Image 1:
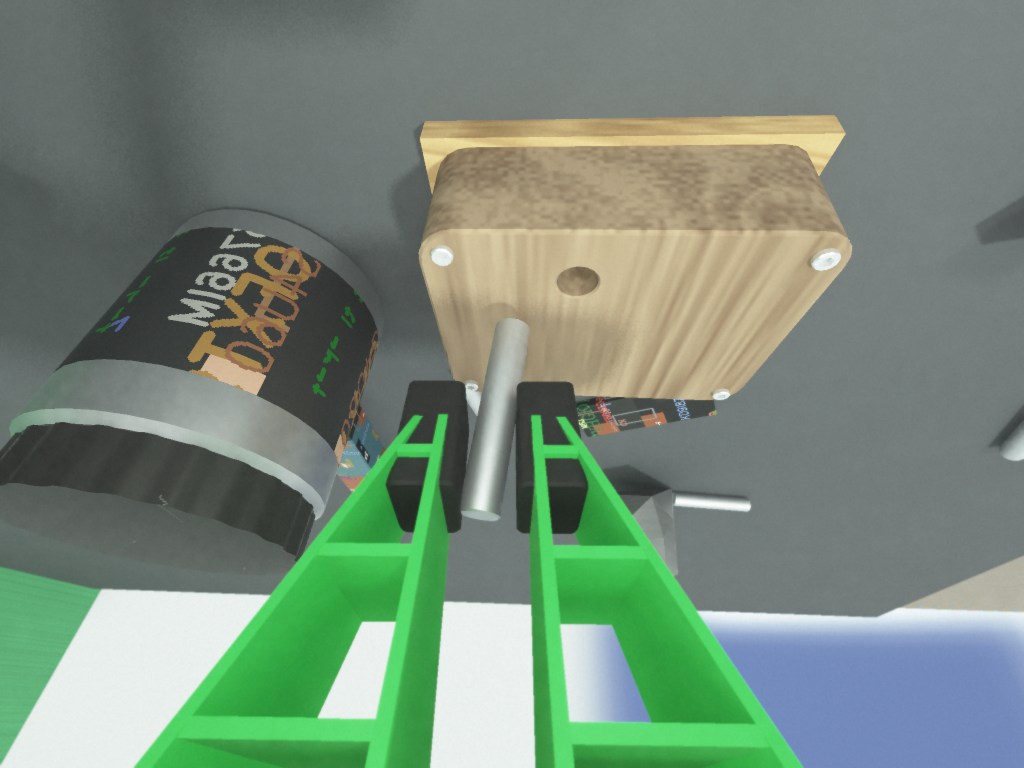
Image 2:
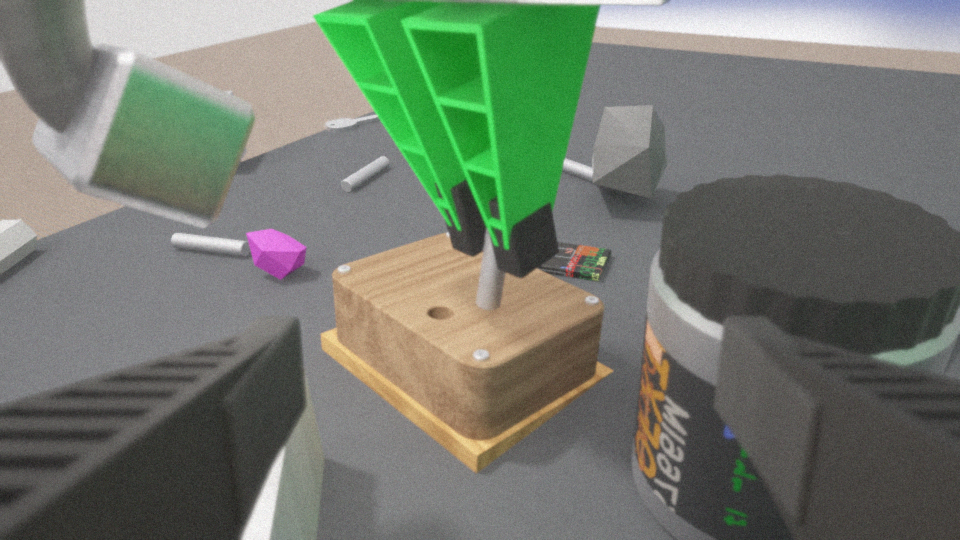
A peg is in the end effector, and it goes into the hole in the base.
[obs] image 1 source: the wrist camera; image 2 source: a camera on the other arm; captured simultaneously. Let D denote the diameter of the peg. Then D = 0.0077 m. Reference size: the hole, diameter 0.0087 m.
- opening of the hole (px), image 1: (577, 283)
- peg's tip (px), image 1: (513, 327)
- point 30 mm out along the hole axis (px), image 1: (580, 410)
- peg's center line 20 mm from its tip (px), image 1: (498, 408)
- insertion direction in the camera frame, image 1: [0.07, -0.86, 0.50]
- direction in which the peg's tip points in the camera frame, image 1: [0.16, -0.88, 0.46]
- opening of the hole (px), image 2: (440, 312)
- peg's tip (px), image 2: (488, 304)
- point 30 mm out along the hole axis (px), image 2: (441, 226)
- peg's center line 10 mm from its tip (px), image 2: (492, 276)
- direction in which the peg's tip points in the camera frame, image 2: [-0.12, 0.87, 0.47]
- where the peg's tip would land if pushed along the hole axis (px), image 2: (487, 320)
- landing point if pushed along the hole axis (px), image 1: (514, 307)
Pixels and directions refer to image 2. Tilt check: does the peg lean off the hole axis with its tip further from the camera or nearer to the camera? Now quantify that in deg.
2° further
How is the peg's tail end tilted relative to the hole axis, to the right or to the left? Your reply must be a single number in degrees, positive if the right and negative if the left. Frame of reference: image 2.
5
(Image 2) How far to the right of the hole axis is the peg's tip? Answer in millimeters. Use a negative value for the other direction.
15.0
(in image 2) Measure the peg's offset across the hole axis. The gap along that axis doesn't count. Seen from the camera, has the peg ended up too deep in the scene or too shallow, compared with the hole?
Too shallow
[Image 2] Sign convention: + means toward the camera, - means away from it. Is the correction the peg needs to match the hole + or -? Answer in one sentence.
The correction is -.
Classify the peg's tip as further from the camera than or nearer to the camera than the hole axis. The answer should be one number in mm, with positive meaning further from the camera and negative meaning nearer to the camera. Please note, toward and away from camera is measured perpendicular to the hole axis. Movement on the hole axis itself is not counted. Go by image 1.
7.8
